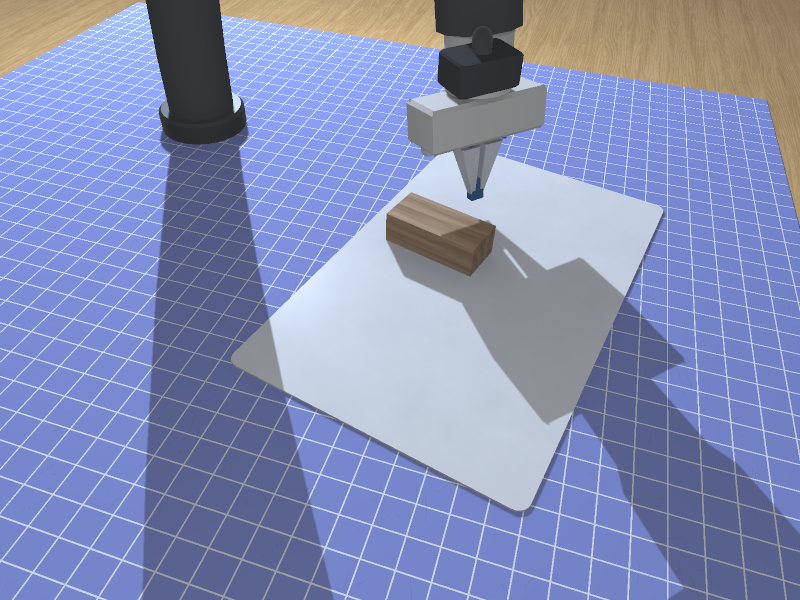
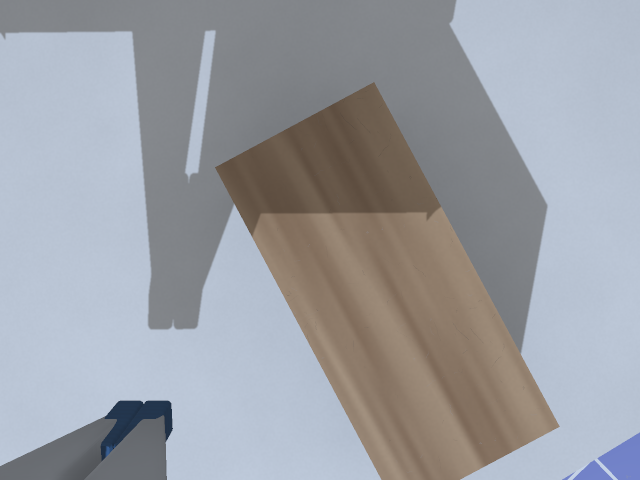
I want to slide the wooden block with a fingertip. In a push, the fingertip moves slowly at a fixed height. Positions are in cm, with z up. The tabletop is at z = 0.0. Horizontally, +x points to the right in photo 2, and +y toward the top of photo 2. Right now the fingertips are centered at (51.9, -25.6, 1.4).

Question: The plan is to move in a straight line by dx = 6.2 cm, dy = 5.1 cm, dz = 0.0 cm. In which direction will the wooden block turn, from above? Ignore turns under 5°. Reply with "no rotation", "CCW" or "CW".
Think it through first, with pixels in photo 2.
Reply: The push goes from (145, 415) to (400, 205).
In photo 2, it goes mostly right.
The center of mass is at (379, 290).
The push's line passes above the center of mass.
Pushing right, above the center of mass, turns it clockwise.
Answer: CW
